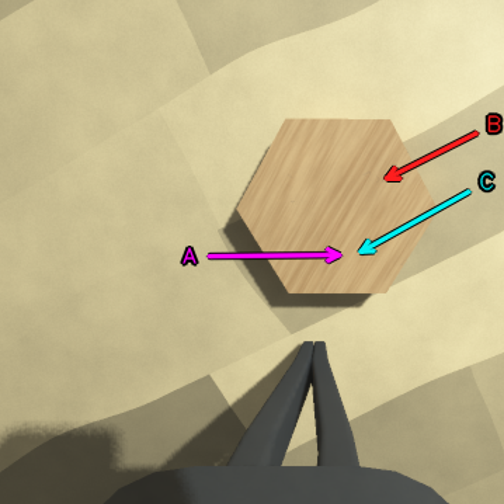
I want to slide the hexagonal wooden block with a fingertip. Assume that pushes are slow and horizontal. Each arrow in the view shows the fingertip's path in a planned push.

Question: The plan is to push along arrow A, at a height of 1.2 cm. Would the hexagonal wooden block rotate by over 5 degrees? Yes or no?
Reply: Yes

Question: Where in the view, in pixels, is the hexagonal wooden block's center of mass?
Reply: (337, 207)

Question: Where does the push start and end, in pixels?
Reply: From (209, 256) to (339, 255)
